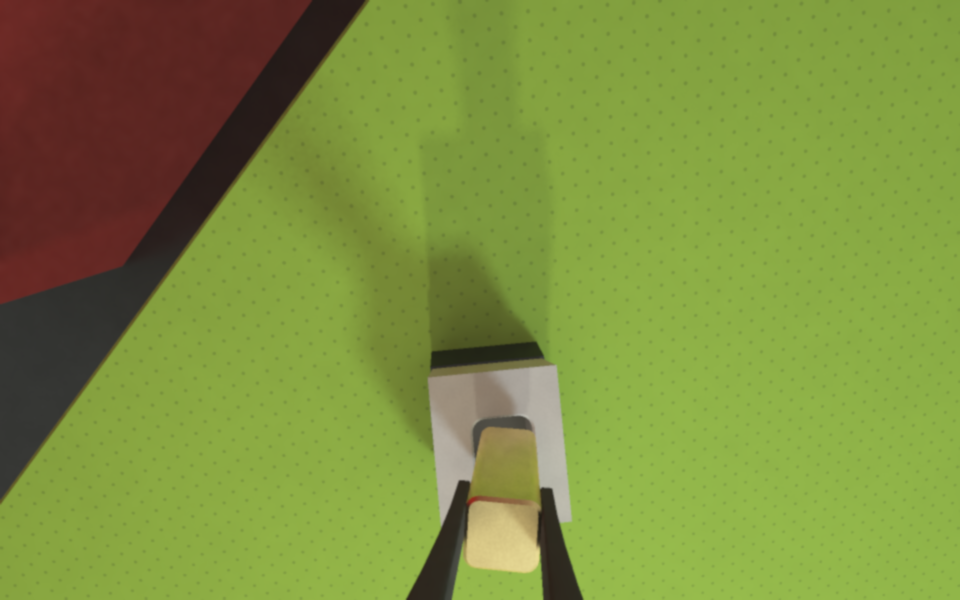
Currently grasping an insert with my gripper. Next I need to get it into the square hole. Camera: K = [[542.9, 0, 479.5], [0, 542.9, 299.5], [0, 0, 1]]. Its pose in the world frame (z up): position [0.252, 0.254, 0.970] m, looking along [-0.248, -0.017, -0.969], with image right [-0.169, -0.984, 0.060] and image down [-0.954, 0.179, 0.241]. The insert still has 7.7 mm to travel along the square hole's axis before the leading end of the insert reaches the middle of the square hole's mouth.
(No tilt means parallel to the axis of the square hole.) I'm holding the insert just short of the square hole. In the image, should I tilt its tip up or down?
Down
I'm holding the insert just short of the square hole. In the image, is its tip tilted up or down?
Up
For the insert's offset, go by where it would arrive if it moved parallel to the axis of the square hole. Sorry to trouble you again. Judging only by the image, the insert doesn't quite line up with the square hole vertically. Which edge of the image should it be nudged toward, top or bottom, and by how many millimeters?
Top, 0.8 mm
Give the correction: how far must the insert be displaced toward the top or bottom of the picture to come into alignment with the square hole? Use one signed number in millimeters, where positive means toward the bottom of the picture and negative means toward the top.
-0.8 mm
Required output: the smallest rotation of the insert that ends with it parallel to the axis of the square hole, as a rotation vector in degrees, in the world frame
[7, 6, -2]
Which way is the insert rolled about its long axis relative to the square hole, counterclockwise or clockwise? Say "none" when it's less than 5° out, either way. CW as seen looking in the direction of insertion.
clockwise
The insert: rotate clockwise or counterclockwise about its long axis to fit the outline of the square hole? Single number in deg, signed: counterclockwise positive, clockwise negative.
9
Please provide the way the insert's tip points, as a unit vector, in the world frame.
[-0.17, -0.11, -0.98]
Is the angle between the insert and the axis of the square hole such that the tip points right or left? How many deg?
6° right
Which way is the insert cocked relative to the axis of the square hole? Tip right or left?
right
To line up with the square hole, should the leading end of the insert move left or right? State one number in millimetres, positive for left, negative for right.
0.7
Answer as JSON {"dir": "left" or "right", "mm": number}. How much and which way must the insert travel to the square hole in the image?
{"dir": "left", "mm": 0.7}
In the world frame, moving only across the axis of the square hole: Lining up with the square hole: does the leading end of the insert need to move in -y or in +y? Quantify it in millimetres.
0.5 mm +y
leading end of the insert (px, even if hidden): (507, 454)
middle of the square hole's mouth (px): (504, 448)
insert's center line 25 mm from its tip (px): (505, 478)
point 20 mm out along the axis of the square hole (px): (508, 459)
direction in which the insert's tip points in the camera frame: [0.07, -0.09, 0.99]
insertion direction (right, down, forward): [-0.04, 0.04, 1.00]
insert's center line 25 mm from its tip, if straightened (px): (512, 470)
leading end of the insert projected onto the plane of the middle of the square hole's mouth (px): (505, 449)
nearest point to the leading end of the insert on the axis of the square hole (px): (505, 452)
